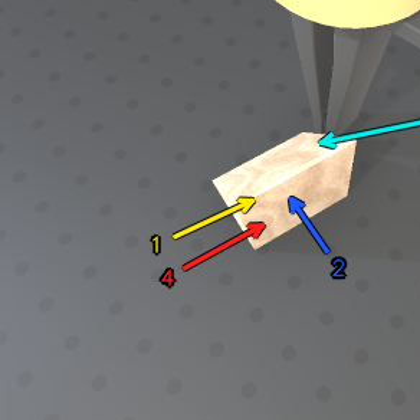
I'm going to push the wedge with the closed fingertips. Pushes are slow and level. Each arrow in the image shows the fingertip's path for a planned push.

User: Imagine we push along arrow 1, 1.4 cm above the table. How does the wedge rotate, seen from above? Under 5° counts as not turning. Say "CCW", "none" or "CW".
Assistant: none

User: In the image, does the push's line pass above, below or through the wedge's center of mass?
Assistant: Through it

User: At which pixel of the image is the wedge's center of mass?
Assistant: (284, 183)

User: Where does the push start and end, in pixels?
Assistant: From (174, 236) to (252, 200)
